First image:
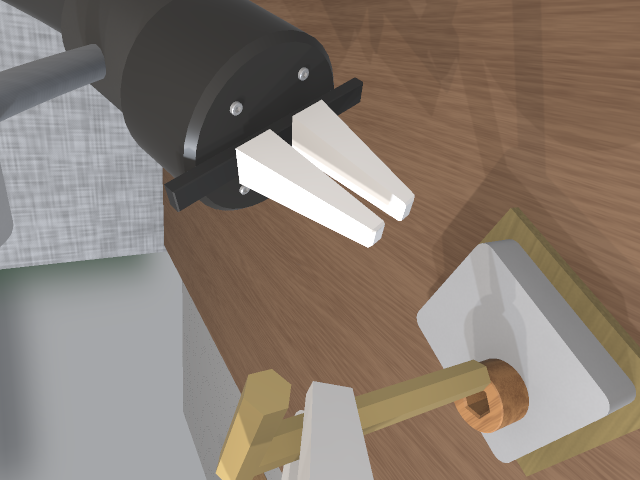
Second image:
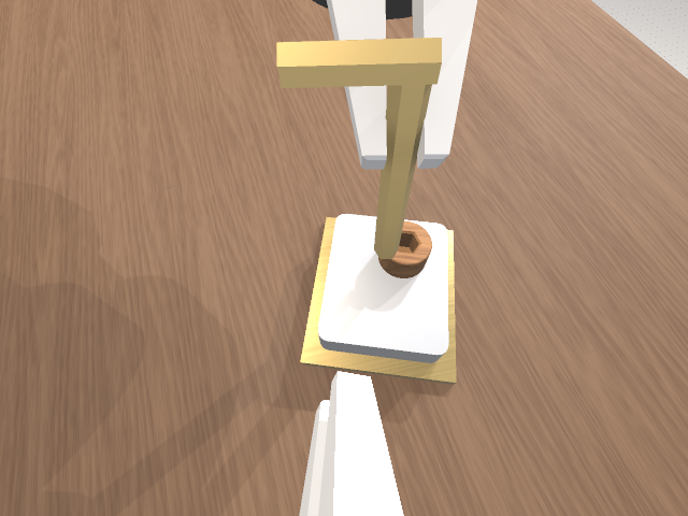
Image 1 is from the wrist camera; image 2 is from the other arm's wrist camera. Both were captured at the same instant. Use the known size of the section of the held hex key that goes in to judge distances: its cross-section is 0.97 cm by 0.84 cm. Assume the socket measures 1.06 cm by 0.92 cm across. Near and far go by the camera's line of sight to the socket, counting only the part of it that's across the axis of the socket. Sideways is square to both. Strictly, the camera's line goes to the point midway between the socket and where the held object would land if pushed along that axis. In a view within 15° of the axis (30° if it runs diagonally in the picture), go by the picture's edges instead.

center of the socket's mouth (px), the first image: [475, 399]
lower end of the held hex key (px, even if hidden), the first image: [479, 374]
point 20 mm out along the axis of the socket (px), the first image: [428, 418]
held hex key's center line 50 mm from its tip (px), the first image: [349, 419]
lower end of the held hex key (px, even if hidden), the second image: [385, 250]
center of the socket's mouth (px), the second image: [406, 241]
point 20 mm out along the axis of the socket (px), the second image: [415, 213]
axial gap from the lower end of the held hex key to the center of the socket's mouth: 0 mm
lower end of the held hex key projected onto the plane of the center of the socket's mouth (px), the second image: [385, 250]
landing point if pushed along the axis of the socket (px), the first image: [480, 374]
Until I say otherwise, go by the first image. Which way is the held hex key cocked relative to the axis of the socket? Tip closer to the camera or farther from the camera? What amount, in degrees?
farther, 2 deg
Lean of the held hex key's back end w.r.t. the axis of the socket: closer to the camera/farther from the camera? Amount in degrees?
closer, 2 deg
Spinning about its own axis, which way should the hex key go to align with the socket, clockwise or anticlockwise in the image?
It should go clockwise.
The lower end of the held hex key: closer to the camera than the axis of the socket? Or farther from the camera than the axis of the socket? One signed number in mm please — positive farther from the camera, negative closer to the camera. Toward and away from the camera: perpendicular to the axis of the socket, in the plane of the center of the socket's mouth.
-7
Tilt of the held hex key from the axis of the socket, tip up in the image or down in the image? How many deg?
0 deg
